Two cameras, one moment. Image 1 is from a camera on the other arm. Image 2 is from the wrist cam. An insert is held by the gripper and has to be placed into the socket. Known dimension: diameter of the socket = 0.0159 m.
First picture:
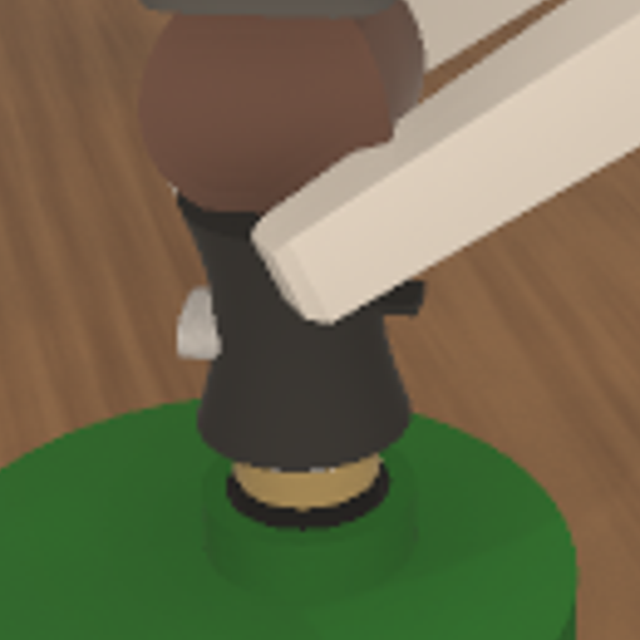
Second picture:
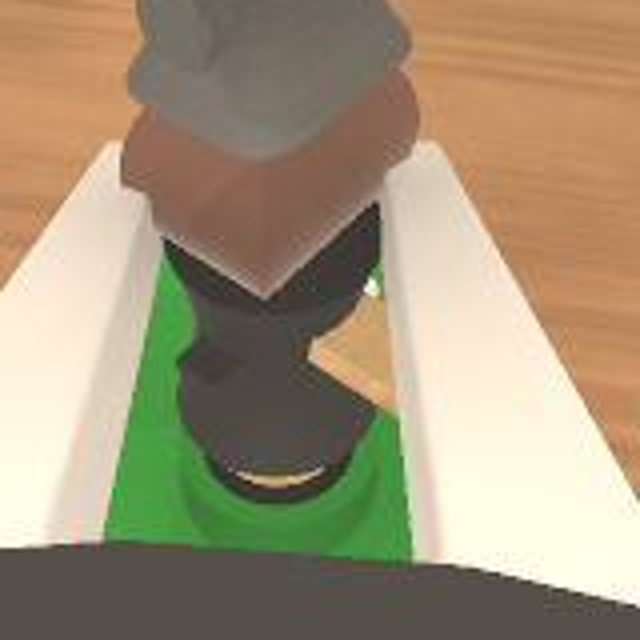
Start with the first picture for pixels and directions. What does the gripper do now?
It's lined up and straight, so push it straight in.
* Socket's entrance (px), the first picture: [308, 483]
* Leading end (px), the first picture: [307, 469]
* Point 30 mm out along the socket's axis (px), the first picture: [293, 229]
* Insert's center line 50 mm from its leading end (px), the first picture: [281, 23]
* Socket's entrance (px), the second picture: [278, 439]
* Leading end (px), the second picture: [278, 429]
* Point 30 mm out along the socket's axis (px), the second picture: [275, 258]
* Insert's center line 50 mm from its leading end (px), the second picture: [271, 95]
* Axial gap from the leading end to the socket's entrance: 1.8 mm
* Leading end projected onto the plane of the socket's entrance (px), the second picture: [278, 439]
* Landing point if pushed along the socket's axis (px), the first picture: [308, 483]
